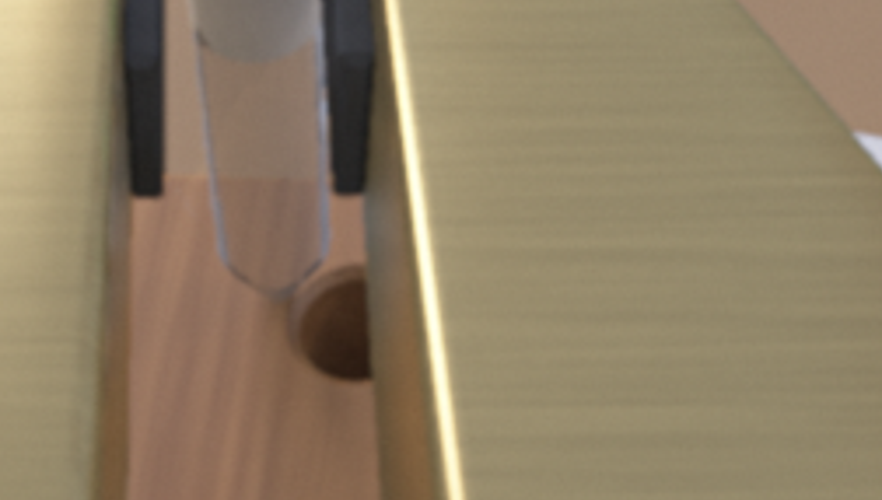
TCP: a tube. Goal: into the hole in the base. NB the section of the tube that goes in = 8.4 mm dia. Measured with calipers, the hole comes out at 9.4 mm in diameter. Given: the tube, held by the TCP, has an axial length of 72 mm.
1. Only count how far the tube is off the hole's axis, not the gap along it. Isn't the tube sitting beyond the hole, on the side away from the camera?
Yes

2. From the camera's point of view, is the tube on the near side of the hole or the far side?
The far side.

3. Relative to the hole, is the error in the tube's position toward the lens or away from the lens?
Away from the lens

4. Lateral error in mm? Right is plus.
-5.5 mm

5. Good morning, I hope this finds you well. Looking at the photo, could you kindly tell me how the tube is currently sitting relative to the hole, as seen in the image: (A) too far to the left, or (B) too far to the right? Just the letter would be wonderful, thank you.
A

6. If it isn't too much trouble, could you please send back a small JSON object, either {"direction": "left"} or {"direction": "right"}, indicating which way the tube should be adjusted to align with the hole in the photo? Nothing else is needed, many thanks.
{"direction": "right"}

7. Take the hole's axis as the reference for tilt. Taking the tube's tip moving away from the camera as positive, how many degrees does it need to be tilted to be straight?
-8°

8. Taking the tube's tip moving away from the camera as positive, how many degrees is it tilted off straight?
8°

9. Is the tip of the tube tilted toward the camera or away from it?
away

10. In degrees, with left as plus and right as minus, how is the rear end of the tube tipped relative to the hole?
-4°
